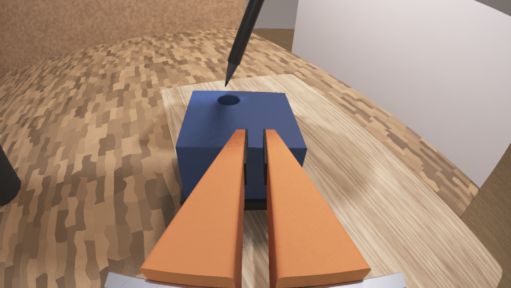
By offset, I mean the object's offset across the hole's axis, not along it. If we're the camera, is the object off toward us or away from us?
away from us

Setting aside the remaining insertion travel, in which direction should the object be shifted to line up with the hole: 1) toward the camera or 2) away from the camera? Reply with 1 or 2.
1

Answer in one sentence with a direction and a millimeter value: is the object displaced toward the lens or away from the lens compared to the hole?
It is displaced 9 mm away from the lens.

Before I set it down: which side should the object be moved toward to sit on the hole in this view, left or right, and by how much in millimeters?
Right, 3 millimeters

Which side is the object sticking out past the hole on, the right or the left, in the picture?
left

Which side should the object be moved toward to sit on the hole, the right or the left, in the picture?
right

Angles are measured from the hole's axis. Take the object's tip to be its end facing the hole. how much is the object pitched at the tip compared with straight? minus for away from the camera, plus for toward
+4°

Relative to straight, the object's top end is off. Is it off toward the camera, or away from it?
away

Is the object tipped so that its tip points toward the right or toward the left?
Its tip points toward the left.

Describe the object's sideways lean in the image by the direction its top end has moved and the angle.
Right, 16°

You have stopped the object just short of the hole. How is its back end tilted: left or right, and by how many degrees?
Right, 16°
